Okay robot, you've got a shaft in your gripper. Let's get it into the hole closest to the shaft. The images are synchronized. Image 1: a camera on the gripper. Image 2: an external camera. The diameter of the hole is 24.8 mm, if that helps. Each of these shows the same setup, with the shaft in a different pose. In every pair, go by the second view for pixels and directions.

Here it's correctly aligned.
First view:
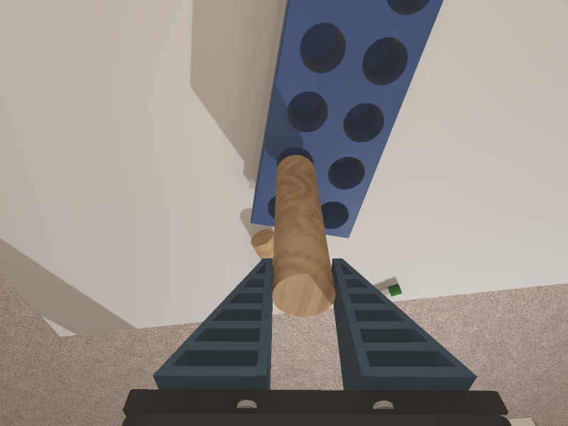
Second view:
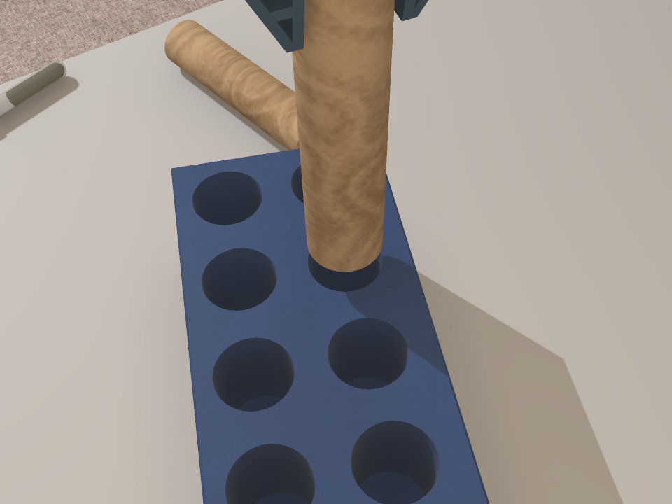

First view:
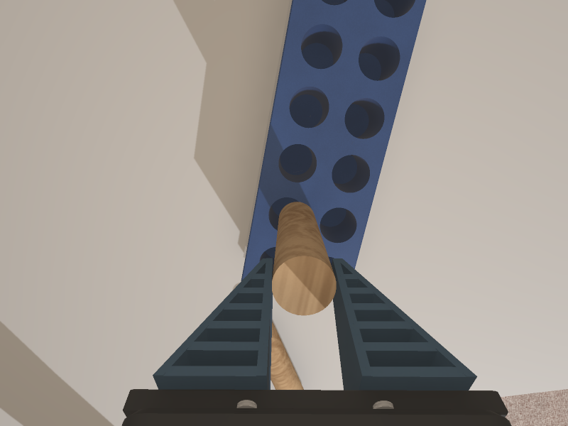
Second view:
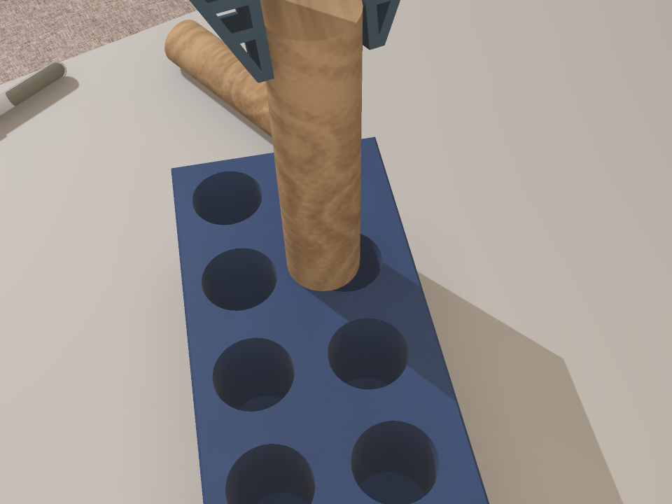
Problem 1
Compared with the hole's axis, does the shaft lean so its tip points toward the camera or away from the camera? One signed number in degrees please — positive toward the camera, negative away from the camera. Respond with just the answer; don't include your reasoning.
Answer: 0.0
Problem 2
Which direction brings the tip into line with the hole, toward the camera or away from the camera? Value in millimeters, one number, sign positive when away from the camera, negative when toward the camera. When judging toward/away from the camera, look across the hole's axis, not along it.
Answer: -0.2
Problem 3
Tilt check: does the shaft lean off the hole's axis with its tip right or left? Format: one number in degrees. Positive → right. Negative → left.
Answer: 0.0
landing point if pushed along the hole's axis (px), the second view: (323, 260)
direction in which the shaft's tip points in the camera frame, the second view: [0.02, 0.59, 0.81]

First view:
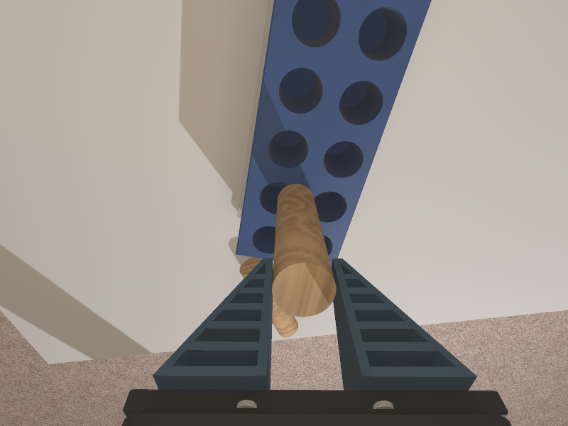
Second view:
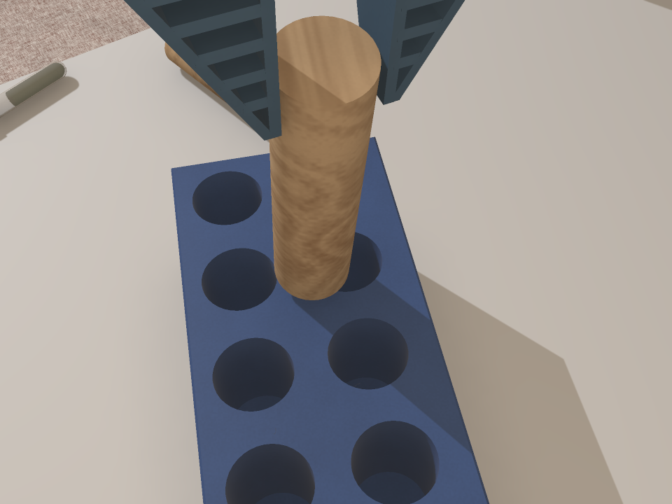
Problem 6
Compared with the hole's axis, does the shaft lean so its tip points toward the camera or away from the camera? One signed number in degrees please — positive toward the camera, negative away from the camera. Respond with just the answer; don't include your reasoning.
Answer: -9.5
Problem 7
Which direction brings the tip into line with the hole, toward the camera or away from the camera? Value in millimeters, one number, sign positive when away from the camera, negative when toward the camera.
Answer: +4.6
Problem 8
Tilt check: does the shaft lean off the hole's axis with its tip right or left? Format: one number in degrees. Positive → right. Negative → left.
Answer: -3.6
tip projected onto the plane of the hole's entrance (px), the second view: (312, 273)
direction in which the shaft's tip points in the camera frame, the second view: [-0.05, 0.45, 0.89]

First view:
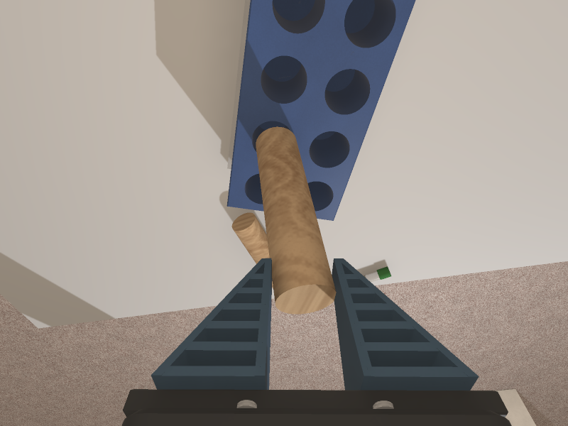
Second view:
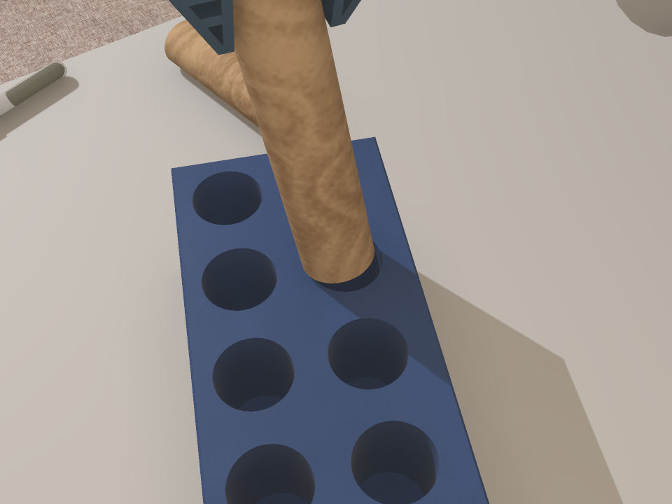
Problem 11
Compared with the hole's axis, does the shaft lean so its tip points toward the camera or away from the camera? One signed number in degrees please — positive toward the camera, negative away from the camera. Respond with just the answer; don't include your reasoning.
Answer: +7.7
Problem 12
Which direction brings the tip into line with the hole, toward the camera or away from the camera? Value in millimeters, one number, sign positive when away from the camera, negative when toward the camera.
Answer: -0.1
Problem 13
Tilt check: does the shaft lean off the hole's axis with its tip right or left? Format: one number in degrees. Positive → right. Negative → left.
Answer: +9.2
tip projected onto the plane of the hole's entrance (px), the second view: (338, 260)
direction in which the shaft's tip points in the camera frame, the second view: [0.18, 0.68, 0.71]
